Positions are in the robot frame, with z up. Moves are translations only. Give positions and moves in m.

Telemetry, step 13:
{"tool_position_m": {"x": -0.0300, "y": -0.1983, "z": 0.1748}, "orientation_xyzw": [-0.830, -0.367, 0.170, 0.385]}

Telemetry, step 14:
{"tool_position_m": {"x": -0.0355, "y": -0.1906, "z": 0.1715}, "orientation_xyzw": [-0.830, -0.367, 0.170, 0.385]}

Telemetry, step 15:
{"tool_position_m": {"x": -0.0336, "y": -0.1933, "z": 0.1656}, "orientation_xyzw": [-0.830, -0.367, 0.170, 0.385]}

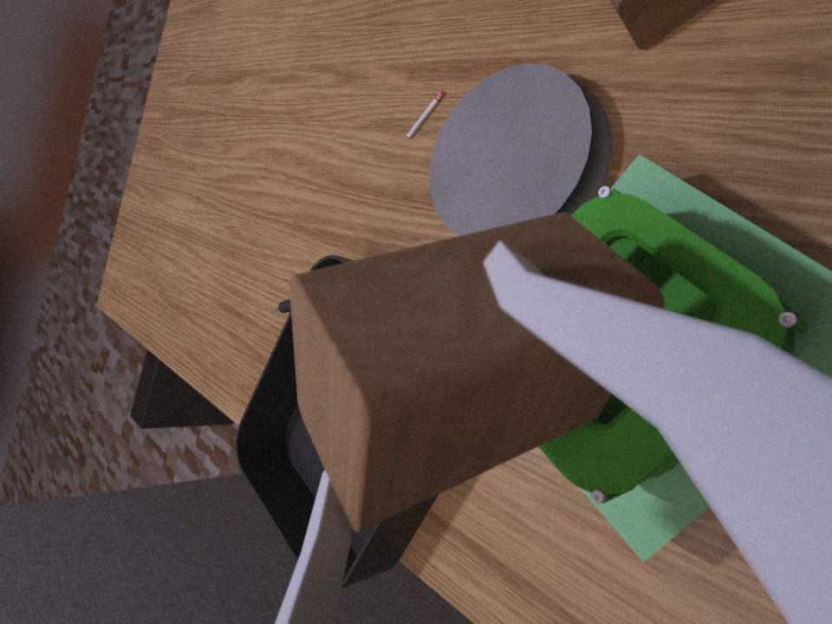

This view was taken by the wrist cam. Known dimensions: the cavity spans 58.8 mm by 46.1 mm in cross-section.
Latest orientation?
[-0.830, -0.367, 0.170, 0.385]
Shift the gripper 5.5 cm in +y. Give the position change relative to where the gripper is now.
{"x": 0.0000, "y": 0.0550, "z": 0.0000}
